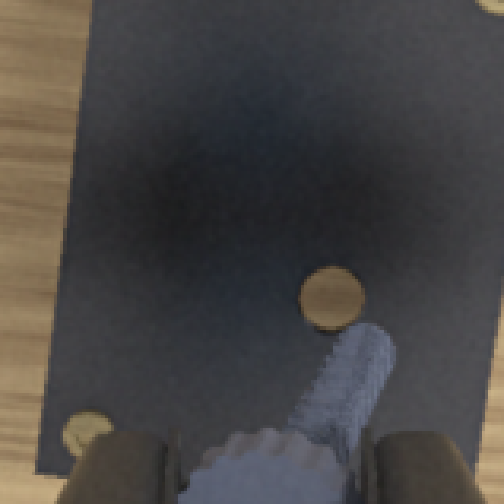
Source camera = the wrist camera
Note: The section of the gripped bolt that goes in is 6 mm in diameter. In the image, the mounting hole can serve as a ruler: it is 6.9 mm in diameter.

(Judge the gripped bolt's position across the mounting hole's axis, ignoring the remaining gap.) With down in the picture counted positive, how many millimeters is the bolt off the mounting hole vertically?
-1 mm

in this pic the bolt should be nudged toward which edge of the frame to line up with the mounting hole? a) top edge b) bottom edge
b

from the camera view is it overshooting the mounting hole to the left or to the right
to the right

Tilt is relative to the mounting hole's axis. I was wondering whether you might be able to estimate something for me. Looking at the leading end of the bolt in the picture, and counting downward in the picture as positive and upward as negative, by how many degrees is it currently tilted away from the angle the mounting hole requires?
-4.5°

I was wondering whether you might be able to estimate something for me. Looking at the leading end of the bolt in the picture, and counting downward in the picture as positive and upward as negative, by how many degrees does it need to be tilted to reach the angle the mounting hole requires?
+4.5°

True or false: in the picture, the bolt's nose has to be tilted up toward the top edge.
False

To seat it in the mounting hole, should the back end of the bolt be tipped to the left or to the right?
right

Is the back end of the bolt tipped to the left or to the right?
left
